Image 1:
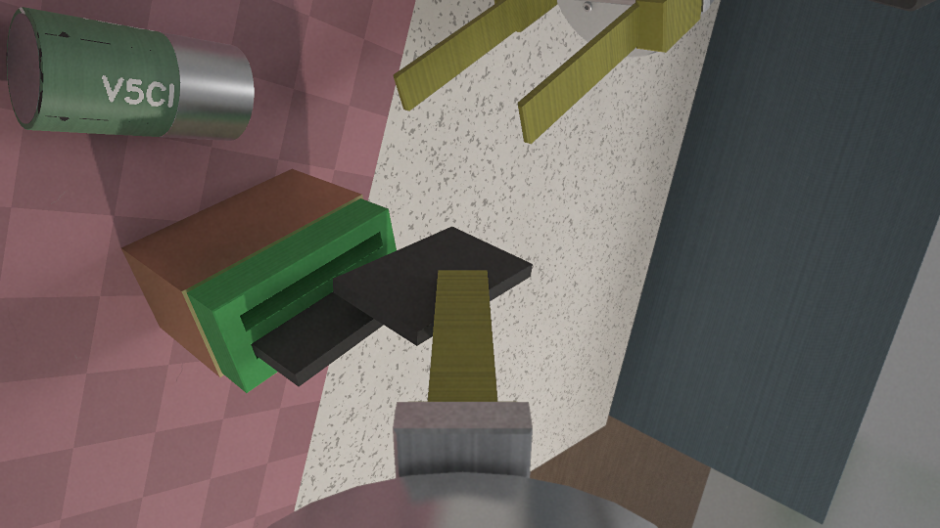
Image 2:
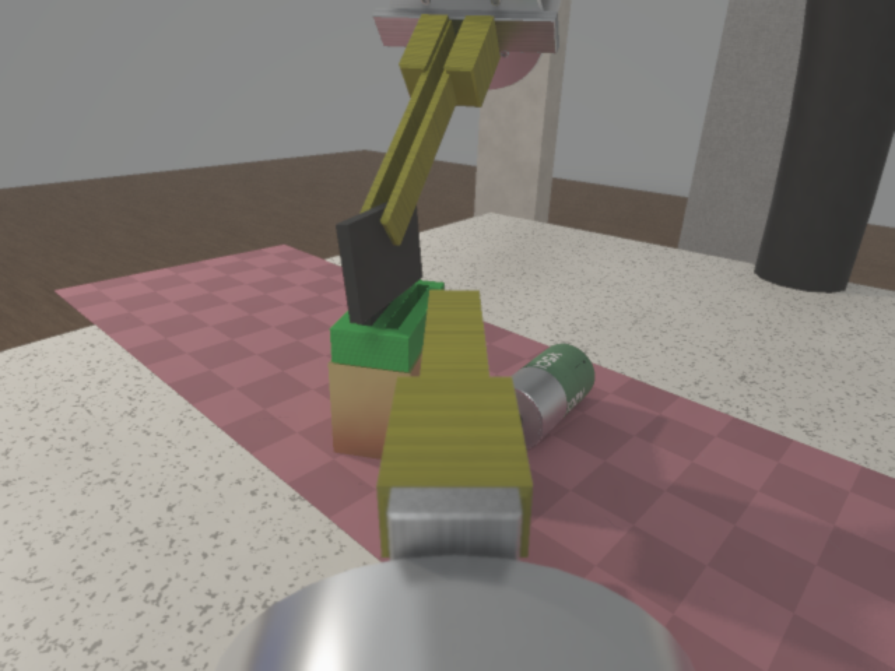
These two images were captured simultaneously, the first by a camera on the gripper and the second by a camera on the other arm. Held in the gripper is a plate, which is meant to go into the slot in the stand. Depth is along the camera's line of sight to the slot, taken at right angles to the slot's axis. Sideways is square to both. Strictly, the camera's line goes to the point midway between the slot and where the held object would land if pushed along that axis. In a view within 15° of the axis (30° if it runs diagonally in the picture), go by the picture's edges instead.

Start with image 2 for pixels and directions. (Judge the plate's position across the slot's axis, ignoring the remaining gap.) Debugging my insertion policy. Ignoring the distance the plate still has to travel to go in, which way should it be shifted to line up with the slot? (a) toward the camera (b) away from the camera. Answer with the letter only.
b
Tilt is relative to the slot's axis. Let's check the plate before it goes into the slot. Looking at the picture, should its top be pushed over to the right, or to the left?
Right
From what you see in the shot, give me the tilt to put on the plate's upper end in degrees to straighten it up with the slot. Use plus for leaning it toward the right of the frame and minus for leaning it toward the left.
6°
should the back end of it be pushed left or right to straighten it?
right
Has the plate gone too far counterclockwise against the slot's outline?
No
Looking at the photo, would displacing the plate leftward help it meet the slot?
No
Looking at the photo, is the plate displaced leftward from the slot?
Yes
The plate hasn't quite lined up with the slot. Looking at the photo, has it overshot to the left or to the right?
It has overshot to the left.
